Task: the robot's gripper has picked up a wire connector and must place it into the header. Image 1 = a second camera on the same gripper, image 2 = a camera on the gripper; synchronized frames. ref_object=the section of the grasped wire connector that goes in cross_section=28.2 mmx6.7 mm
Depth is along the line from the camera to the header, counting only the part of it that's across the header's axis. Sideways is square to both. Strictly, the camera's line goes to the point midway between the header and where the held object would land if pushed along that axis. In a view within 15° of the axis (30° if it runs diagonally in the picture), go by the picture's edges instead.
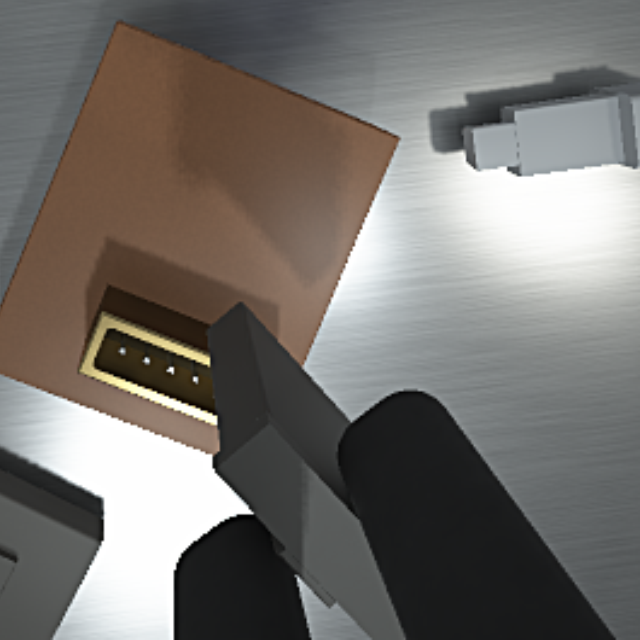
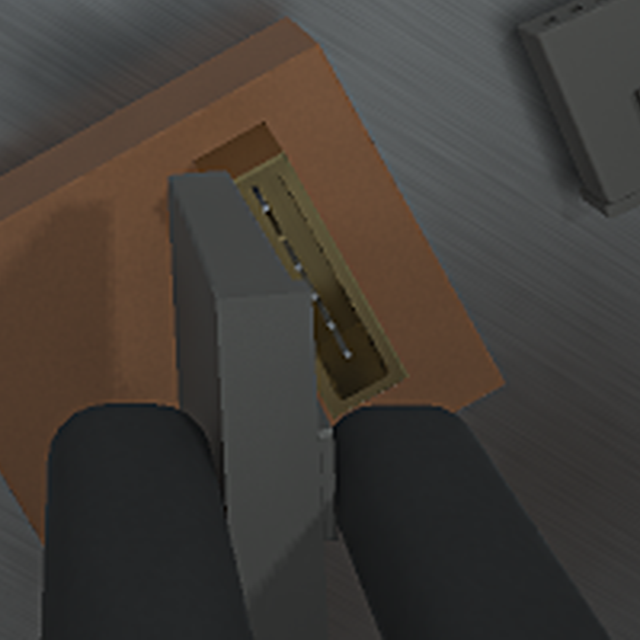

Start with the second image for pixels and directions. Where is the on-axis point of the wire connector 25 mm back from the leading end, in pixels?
[259, 455]
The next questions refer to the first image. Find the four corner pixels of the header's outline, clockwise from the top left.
[107, 326], [274, 391], [257, 432], [90, 367]
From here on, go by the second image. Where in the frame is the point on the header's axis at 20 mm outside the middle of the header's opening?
[362, 388]
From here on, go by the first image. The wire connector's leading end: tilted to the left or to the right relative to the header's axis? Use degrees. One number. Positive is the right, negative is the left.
1
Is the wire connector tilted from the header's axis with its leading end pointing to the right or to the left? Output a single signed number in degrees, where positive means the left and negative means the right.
-1
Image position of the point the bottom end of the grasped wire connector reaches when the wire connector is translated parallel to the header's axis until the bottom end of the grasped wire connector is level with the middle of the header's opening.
[274, 346]
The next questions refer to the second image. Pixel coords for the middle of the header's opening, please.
[310, 288]
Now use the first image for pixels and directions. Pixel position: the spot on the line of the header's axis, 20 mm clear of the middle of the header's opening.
[186, 457]
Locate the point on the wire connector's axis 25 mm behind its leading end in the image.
[328, 518]
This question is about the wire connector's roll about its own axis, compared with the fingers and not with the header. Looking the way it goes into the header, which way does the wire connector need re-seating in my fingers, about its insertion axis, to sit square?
Clockwise
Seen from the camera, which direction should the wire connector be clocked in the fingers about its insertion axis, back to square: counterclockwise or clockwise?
clockwise
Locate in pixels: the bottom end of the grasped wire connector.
[288, 386]
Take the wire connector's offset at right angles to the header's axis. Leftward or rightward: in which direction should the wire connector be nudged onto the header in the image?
Leftward
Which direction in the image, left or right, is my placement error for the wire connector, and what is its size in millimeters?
Right, 15.2 mm
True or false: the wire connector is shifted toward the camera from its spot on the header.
True
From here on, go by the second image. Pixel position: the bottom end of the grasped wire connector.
[204, 303]
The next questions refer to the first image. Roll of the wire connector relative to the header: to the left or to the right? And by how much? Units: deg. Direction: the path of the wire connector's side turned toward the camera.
right, 26 degrees
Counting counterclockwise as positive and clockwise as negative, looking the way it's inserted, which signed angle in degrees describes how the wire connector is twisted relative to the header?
-26°
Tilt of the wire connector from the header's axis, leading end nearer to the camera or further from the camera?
nearer
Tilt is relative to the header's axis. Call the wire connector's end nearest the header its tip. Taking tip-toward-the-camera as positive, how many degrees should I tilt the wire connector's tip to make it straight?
-2 degrees
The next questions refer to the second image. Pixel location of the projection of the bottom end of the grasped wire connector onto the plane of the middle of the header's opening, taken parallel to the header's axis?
[189, 249]
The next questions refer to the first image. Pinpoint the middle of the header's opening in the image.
[183, 379]
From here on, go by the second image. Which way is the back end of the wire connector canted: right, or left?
It's canted right.
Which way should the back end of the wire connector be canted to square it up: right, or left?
It should be canted left.
